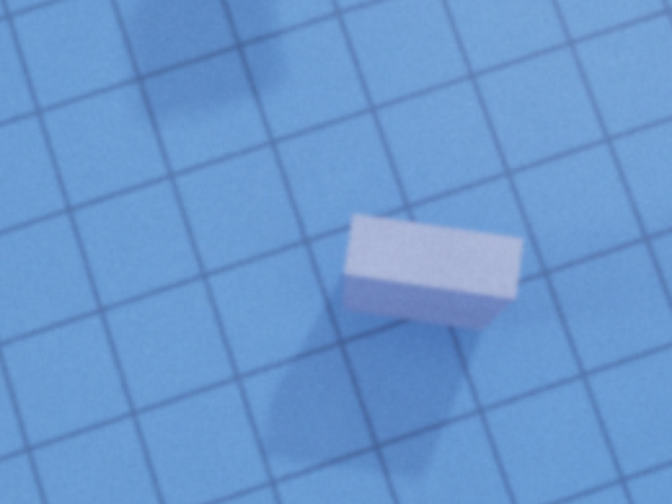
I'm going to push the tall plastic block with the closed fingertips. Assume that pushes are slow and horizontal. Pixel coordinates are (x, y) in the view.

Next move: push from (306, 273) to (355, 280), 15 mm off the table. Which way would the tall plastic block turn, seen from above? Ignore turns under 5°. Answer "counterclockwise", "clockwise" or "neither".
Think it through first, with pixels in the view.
In the view, it goes mostly right.
The center of mass is at (424, 277). Projected to the push's height, it's at (418, 290).
The push's line passes through the center of mass.
Pushing right, through the center of mass, slides it with almost no turn.
Answer: neither
